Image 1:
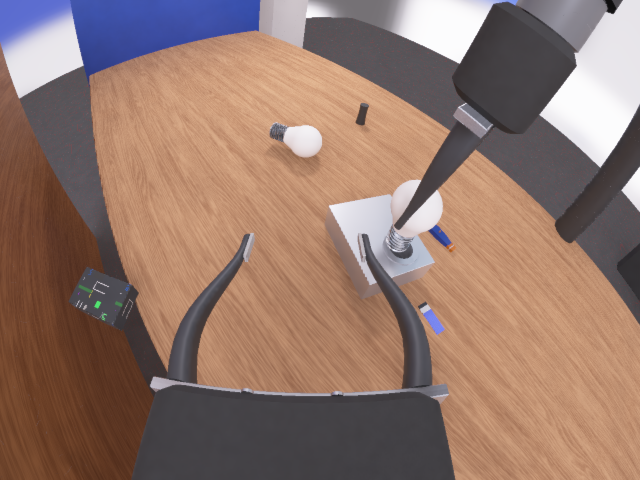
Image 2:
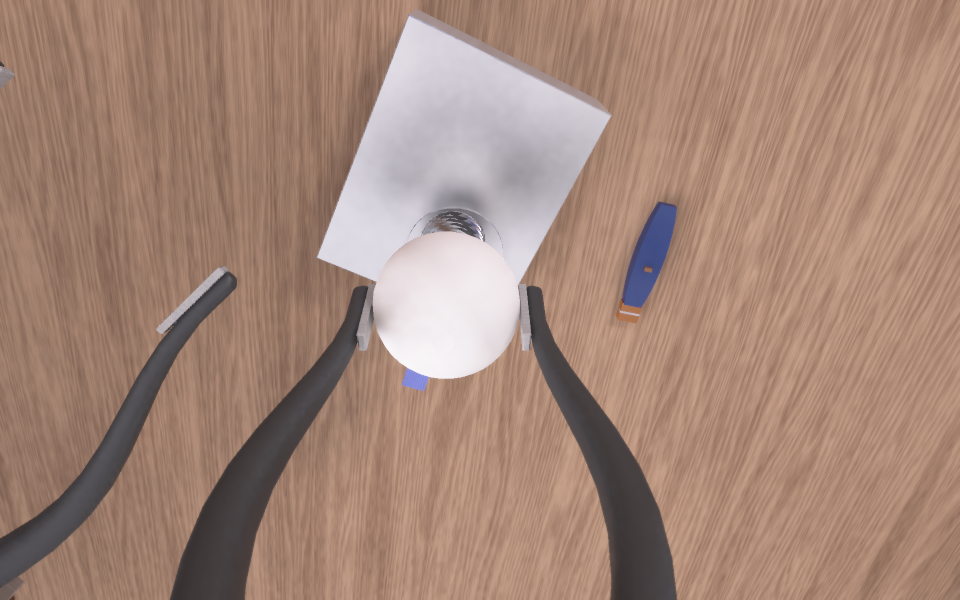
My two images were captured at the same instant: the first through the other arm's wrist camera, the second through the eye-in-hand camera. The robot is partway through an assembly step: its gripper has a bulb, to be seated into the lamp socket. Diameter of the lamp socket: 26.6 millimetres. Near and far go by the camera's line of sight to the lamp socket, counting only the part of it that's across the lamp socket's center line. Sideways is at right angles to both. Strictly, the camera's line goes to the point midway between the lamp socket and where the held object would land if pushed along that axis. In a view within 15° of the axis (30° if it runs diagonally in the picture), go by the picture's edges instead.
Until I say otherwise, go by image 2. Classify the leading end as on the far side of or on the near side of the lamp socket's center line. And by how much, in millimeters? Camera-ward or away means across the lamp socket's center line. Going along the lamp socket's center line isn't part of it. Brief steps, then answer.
Image 2: leading end at (453, 240), lamp socket at (454, 254)
Image 1: leading end at (396, 242), lamp socket at (401, 247)
Let g be the gap along the axis, d the offset away from image 2's camera, and s the offset to the right in image 2
s ≈ -1.0 mm
In image 2 it looks -5.6 mm out along the axis: 0.4 g + 0.92 d = -5.6
In image 1 it looks 2.0 mm out along the axis: 0.66 g - 0.19 d + 0.72 s = 2.0
Solving: g = 2.1 mm, d = -7.0 mm
=> 7.0 mm to the near side
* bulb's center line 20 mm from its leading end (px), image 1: (403, 230)
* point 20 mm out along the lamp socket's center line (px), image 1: (408, 236)
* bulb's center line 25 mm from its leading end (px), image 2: (450, 266)
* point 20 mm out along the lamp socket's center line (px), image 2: (452, 275)
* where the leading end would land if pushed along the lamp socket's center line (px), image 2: (453, 238)
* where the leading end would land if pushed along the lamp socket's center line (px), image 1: (395, 243)
